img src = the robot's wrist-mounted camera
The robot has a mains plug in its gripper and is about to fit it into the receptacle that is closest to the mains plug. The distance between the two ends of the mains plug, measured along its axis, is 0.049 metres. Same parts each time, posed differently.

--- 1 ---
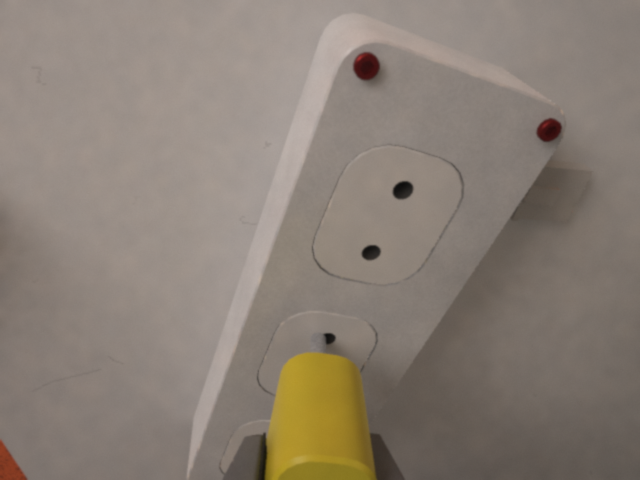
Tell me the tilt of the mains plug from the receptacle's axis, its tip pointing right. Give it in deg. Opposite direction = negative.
4.2
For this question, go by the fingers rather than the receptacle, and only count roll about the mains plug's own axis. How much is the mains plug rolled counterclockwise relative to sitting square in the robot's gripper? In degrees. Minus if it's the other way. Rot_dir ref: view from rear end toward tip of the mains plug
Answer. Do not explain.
-11.3
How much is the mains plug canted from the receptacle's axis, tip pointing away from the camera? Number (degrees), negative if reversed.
10.7
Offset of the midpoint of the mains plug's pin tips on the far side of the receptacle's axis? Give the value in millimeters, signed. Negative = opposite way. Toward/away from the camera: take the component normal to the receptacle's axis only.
-1.2
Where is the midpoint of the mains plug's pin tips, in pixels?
(311, 363)

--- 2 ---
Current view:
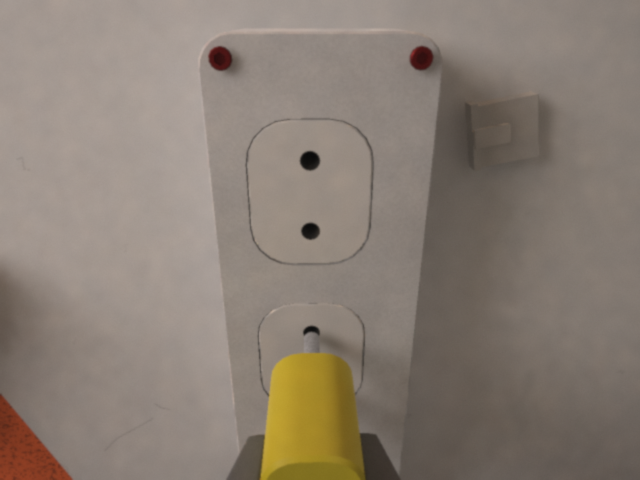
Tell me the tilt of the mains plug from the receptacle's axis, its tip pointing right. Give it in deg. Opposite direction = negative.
0.0
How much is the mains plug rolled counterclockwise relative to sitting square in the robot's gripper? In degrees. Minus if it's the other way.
0.0
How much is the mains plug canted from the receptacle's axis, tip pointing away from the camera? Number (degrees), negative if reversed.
0.0
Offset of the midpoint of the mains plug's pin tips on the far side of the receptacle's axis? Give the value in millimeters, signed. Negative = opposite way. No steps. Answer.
0.0
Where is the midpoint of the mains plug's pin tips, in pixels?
(311, 363)

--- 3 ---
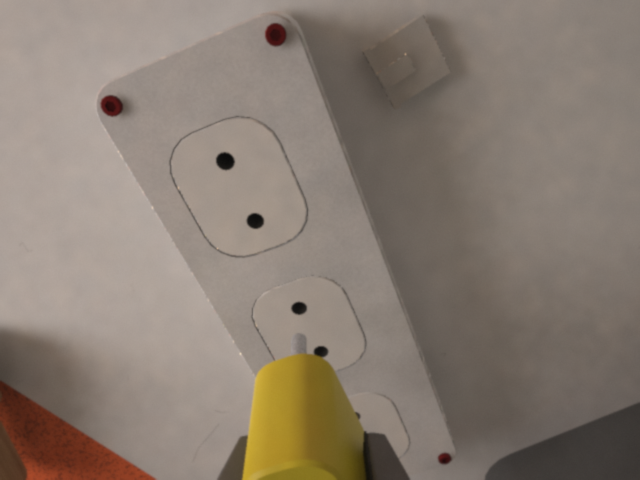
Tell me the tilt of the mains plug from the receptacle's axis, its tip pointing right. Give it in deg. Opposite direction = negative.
0.0
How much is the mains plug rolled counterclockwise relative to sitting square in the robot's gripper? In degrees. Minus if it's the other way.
21.4
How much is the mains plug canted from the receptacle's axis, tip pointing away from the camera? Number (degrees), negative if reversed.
0.0
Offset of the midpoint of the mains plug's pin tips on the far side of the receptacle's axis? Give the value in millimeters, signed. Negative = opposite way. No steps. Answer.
0.2
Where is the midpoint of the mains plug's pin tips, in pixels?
(311, 361)

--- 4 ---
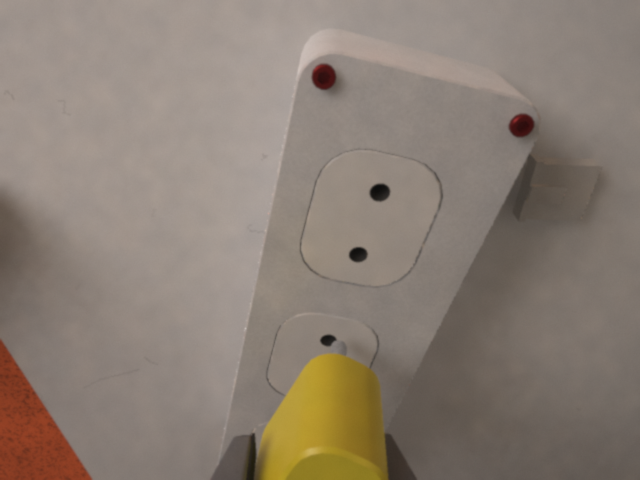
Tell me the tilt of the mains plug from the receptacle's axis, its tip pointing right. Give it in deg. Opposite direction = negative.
3.0
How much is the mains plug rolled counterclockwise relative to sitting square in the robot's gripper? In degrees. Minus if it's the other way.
-28.3
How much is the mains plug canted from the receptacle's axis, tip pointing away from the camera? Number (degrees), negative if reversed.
11.9
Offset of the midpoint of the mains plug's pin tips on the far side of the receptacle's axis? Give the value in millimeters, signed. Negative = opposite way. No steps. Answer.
-3.1
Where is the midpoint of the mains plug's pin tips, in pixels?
(323, 368)

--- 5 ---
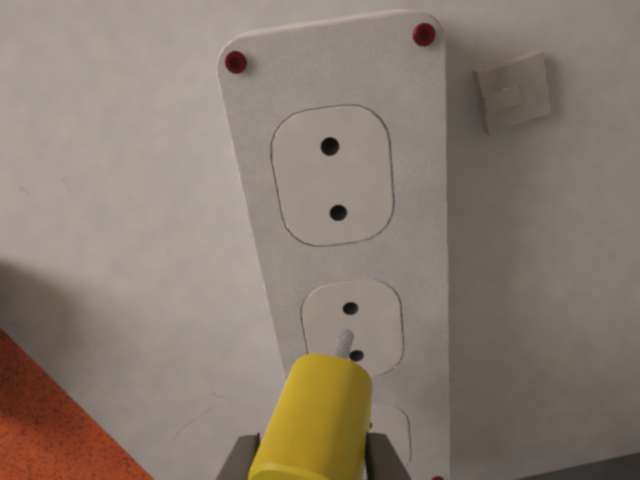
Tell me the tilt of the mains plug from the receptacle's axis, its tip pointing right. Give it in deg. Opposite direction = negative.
16.2
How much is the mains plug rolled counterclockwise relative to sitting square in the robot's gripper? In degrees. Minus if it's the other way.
0.6
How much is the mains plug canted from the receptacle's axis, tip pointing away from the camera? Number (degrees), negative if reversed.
-2.1
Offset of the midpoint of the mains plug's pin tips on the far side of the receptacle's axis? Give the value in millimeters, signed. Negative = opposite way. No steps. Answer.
-1.4
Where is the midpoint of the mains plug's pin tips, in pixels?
(346, 358)

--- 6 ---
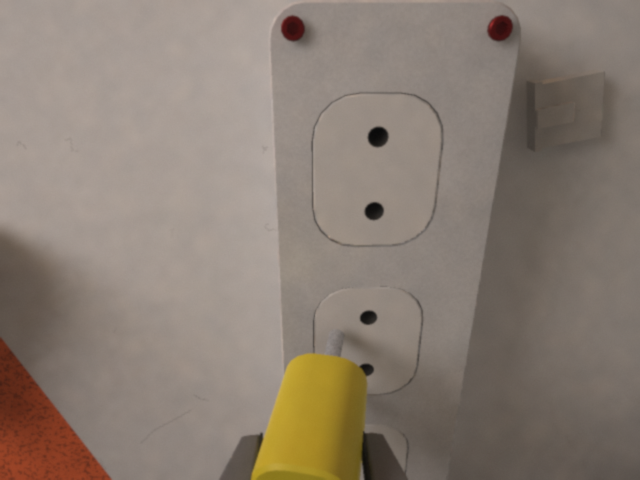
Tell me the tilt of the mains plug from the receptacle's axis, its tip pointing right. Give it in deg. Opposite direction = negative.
11.8
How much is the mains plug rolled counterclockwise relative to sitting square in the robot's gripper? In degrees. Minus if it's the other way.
0.5
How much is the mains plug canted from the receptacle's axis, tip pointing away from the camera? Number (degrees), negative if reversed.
-3.1
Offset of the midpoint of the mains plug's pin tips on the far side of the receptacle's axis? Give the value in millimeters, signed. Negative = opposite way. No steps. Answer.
2.7
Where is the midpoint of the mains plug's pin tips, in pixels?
(336, 358)

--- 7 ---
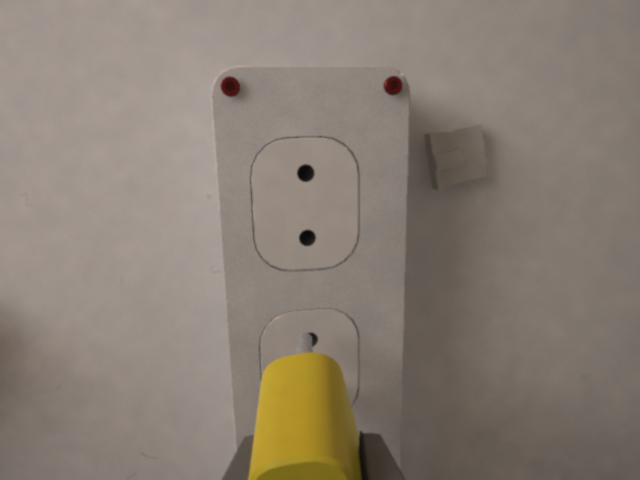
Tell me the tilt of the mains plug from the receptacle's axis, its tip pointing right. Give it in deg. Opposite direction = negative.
10.0
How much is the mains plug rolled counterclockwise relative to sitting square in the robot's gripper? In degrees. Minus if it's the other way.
12.6
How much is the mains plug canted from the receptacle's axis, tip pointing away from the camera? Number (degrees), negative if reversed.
-10.1
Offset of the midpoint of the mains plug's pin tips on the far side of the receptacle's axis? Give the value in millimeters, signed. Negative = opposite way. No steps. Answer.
-5.6
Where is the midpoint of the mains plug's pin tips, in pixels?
(312, 363)

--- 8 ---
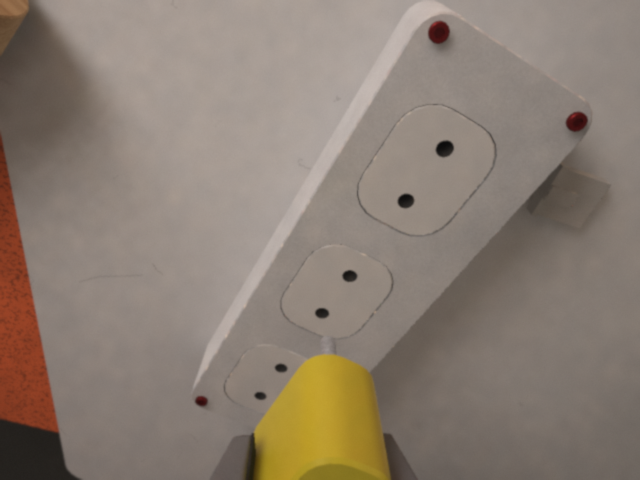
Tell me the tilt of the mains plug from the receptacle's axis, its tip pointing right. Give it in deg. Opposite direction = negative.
-3.8
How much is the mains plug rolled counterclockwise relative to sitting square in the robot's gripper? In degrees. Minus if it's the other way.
-30.6
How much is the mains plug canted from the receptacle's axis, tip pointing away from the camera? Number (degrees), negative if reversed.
6.9
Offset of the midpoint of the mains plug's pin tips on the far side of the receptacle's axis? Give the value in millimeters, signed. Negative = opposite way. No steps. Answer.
3.8
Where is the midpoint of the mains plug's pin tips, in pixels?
(311, 363)
